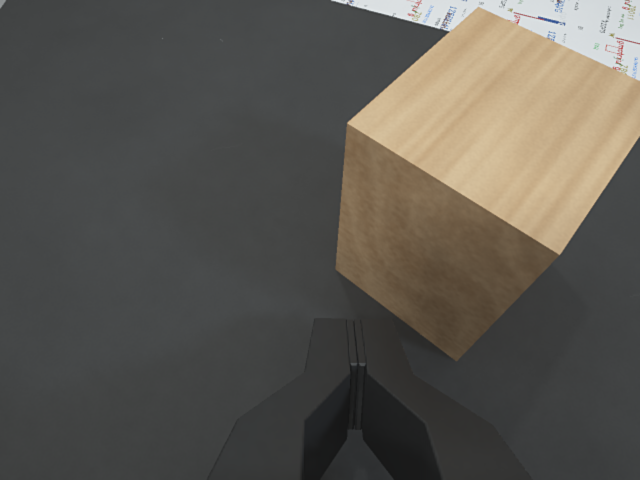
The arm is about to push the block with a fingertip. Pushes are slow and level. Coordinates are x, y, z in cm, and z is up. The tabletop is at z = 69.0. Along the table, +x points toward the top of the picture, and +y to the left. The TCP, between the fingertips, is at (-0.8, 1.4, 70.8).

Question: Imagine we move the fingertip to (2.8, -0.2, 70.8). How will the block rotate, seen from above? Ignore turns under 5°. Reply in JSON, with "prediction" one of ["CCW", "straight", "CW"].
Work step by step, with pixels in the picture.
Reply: The push goes from (351, 349) to (394, 249).
In the picture, it goes mostly up.
The center of mass is at (466, 200). Projected to the push's height, it's at (449, 234).
The push's line passes left of the center of mass.
Pushing up, left of the center of mass, turns it clockwise.
Answer: {"prediction": "CW"}

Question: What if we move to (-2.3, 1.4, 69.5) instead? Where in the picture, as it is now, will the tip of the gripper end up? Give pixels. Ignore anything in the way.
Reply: (350, 407)
